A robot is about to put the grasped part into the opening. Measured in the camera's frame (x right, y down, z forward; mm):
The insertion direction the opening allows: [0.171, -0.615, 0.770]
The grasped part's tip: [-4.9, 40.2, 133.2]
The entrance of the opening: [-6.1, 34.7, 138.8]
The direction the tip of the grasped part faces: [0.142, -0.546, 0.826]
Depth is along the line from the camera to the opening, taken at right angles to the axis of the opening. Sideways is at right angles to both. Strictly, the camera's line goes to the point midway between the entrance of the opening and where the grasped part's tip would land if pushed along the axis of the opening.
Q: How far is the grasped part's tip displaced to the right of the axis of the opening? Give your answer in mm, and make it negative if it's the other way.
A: 2.7

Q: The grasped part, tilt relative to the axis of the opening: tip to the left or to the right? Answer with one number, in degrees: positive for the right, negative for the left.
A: -1

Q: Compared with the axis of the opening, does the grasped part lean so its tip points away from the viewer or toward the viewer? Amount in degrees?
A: 5° away

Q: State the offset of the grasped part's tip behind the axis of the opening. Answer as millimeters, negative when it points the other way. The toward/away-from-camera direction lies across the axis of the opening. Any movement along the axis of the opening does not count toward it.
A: 0.4
